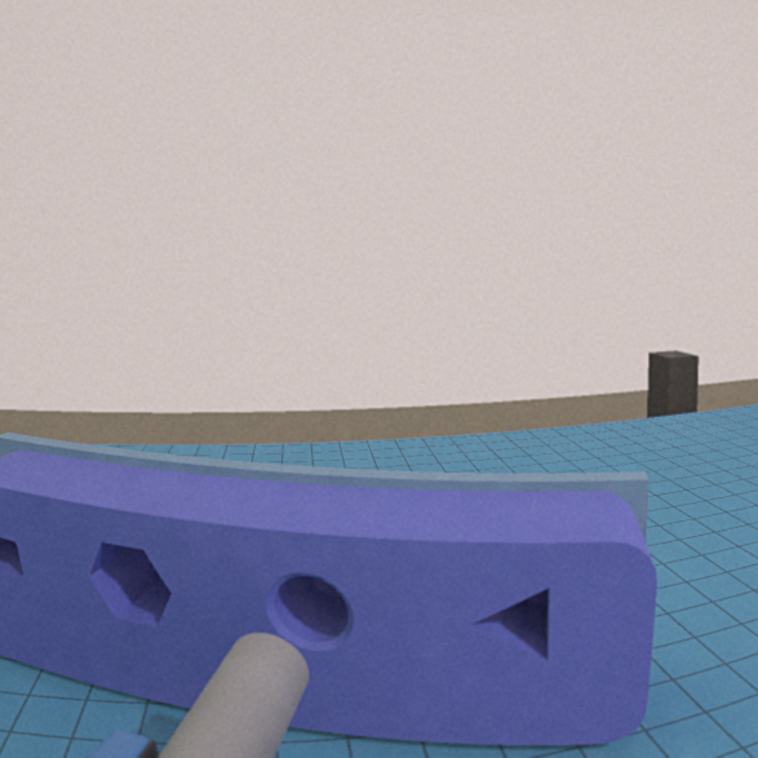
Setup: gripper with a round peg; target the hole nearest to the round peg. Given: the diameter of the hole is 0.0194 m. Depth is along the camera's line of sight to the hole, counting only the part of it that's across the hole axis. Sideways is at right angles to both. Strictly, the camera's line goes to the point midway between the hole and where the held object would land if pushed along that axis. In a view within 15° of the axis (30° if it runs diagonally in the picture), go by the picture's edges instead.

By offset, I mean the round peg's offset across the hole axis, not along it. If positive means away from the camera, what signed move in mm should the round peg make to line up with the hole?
+0.8 mm
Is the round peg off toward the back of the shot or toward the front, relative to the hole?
Toward the front
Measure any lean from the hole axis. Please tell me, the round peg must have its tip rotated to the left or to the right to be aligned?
To the right.
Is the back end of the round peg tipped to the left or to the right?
right
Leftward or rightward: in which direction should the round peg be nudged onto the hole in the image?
Rightward
